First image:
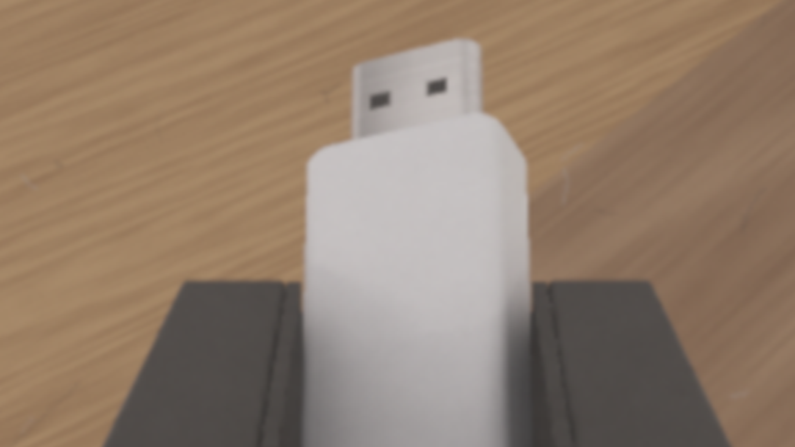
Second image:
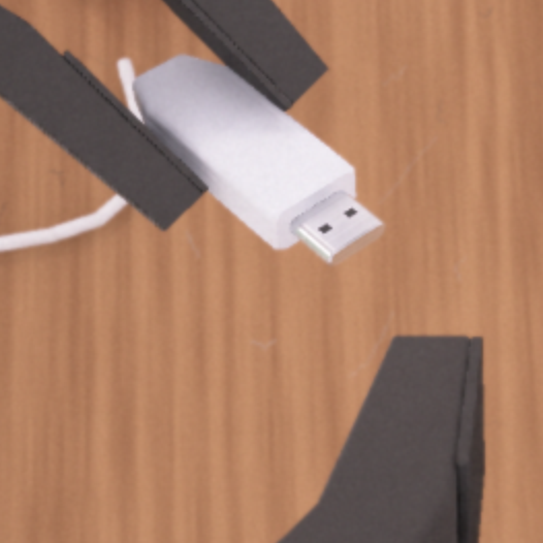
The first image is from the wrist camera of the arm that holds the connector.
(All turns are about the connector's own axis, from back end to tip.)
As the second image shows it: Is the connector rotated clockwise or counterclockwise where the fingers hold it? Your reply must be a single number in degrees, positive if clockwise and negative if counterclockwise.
22
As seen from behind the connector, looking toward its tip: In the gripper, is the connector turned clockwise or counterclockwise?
Counterclockwise
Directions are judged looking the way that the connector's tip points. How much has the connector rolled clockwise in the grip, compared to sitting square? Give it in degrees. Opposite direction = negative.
-22
